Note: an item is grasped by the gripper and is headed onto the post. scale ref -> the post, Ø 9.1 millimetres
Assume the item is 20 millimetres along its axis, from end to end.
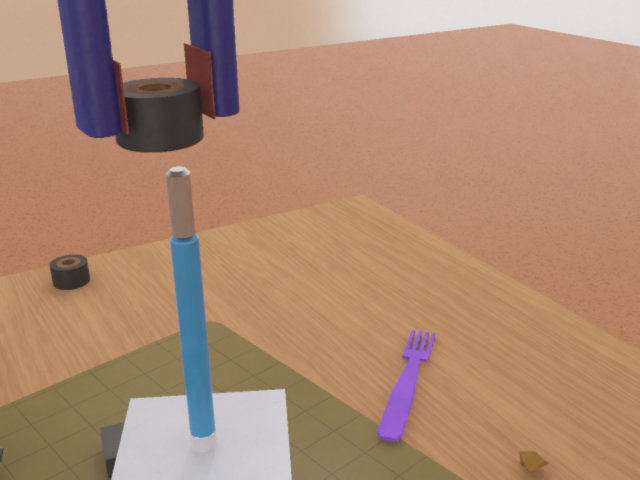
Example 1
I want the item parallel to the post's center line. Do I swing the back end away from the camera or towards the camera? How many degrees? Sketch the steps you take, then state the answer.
Leading end at (160, 140)
10 mm back along its center line: (157, 113)
If it were straight, that would be at (157, 113)
The difference has a component of 0.0 px away from the camera
At about 0.7 px/mm, that's 0.0 / 0.7 = 0.0 mm
Its back end leans asin(0.0 / 10) = 0° that way
Answer: 0°
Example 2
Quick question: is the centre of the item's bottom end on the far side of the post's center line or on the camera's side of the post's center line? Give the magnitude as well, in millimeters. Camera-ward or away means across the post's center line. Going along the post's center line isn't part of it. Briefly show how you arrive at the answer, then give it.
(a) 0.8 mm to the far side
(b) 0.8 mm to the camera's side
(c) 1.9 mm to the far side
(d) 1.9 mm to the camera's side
Leading end at (160, 140), post at (177, 169)
Gap along the axis ≈ 12.3 mm
Pushed straight on, it lands at (163, 171)
Its miss has a component of 1.6 px towards the camera
Scale that way ≈ 0.85 px/mm
Offset = 1.6 / 0.85 = 1.9 mm
Answer: d
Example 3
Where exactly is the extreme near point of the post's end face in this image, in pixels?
(177, 171)
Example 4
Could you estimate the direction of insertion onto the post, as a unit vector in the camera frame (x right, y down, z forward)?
[0.01, 0.91, 0.41]
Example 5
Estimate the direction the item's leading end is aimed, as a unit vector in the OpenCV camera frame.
[0.01, 0.91, 0.41]
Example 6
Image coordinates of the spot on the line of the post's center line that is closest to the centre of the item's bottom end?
(174, 137)
